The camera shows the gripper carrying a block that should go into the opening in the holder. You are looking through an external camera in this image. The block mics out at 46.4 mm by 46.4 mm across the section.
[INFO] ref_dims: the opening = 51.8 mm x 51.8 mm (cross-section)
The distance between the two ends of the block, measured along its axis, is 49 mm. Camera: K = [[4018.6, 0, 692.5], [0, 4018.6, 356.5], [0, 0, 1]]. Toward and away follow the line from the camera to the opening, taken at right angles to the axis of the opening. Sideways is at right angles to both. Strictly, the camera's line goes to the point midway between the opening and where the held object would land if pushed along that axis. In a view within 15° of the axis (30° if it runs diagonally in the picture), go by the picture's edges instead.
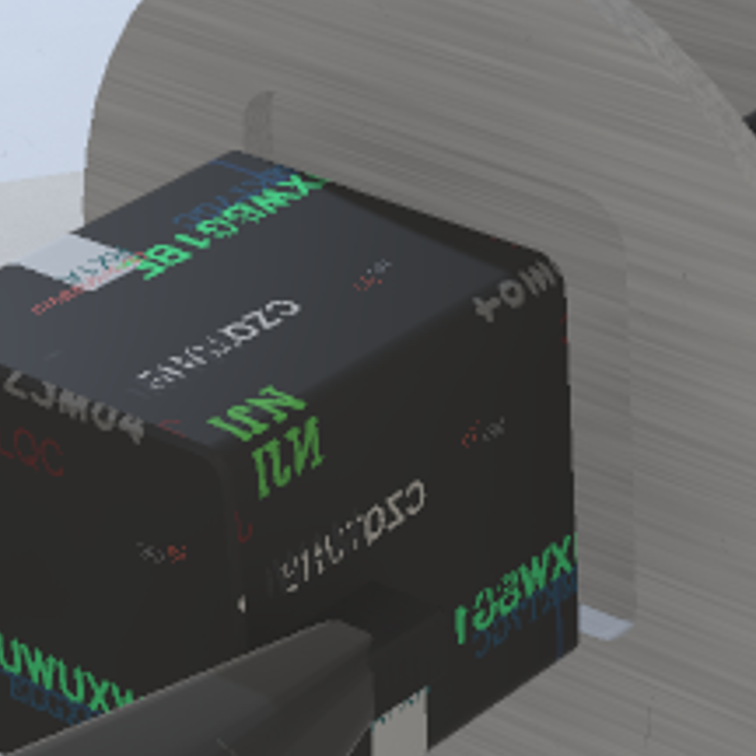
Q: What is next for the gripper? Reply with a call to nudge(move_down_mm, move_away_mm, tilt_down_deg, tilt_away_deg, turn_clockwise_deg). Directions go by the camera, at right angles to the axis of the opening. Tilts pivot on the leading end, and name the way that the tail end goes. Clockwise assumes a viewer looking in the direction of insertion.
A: nudge(-1.2, -1.0, 0, 0, 0)

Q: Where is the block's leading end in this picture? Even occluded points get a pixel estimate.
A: [403, 398]

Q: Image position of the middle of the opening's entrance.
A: [437, 365]

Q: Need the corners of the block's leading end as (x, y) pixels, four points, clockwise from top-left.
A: [229, 149], [563, 262], [579, 649], [260, 521]

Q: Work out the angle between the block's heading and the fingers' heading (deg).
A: 0.3 deg

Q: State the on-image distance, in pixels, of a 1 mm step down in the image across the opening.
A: 9.6

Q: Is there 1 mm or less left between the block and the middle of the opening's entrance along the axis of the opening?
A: no

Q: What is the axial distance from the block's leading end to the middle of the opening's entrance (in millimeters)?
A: 5.4 mm

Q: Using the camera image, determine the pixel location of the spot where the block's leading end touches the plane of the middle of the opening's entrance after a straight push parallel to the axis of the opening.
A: [437, 378]
